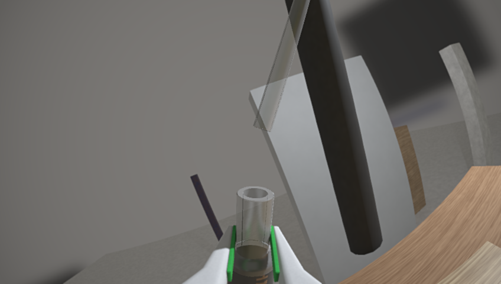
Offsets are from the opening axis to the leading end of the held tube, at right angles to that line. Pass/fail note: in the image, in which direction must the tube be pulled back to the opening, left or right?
Left
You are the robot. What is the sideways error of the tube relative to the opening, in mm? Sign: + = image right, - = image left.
+1.5 mm
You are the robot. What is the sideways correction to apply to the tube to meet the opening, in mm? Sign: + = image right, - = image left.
-1.5 mm
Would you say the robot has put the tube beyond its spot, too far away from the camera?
Yes
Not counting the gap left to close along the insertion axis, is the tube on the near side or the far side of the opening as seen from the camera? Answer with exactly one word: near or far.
far
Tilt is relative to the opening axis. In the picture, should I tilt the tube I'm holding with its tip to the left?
No
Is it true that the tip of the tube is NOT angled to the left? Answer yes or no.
no
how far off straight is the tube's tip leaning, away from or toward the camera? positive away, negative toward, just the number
-9°
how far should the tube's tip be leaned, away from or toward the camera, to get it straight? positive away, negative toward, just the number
+9°
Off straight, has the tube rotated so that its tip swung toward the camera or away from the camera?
Toward the camera
